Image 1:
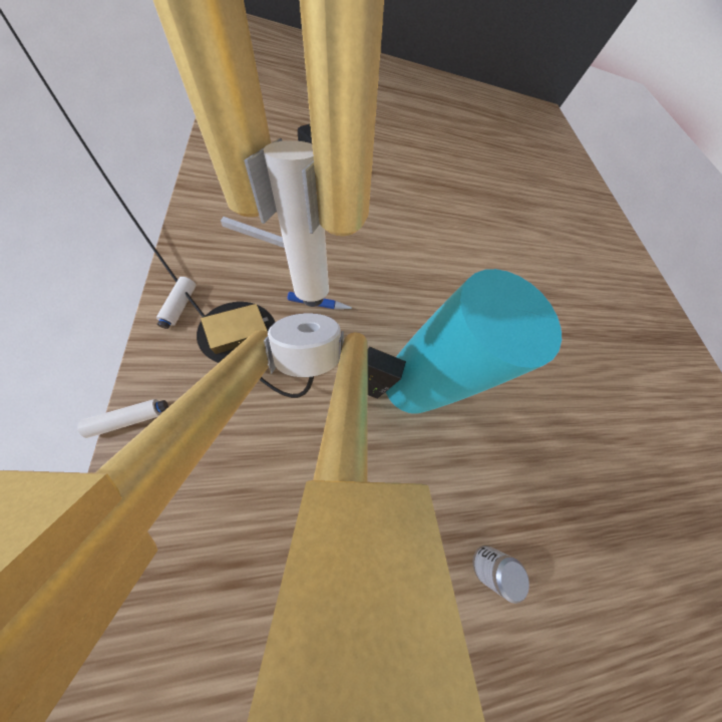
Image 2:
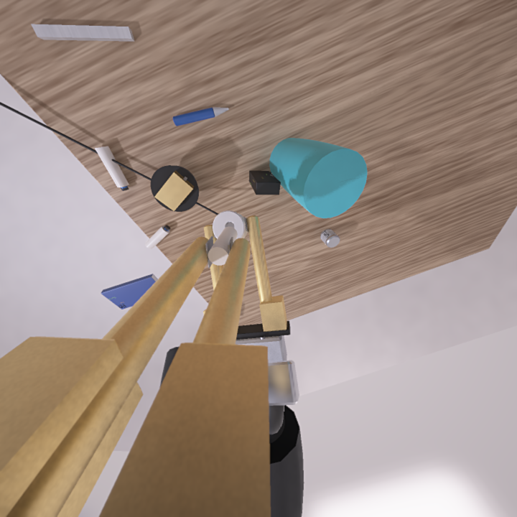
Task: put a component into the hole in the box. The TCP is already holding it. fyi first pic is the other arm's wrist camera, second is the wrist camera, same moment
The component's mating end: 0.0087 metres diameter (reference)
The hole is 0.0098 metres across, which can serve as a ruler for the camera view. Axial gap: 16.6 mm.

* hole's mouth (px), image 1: (308, 327)
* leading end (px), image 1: (313, 299)
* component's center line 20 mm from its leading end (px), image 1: (307, 256)
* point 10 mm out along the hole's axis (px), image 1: (306, 307)
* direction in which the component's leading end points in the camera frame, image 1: [-0.05, 0.56, 0.83]
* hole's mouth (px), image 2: (229, 226)
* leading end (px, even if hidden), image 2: (230, 232)
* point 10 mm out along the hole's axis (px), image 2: (226, 226)
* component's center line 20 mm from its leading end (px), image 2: (226, 240)
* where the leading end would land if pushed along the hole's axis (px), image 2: (235, 232)
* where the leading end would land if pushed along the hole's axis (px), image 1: (316, 334)
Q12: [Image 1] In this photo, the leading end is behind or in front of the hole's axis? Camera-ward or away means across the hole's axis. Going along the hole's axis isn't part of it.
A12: in front
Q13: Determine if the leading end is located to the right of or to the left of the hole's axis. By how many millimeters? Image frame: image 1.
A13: right, 3.2 mm
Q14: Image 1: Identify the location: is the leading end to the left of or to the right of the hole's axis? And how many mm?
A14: right, 3.2 mm
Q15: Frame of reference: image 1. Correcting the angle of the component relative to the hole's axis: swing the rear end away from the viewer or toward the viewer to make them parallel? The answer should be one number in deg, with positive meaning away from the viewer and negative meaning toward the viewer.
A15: +20
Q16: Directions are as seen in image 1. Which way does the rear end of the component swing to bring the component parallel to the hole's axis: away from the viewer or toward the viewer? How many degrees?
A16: away, 20°
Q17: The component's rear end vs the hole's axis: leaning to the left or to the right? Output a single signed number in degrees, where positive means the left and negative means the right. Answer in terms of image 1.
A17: +3
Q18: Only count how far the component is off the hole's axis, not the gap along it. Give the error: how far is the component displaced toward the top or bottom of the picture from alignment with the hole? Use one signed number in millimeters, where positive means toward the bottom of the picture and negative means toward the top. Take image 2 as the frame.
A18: +5.2 mm
